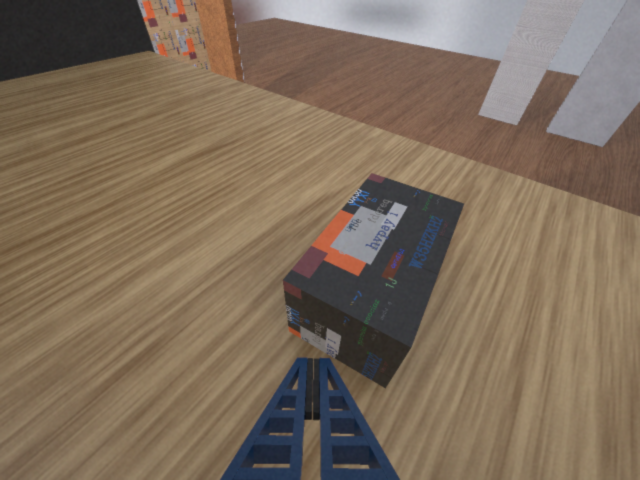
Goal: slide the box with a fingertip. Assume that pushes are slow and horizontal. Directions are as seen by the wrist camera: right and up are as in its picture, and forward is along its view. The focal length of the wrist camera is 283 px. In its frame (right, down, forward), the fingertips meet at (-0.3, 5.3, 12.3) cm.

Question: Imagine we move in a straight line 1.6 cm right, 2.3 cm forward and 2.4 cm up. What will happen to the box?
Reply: It slides along with almost no turn.

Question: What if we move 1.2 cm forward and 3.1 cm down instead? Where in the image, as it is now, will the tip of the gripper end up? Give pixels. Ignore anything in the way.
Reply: (313, 415)

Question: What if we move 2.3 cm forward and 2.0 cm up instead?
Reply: (314, 304)

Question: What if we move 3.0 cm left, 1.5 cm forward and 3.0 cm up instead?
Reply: (252, 288)

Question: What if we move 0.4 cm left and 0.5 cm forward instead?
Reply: (305, 357)
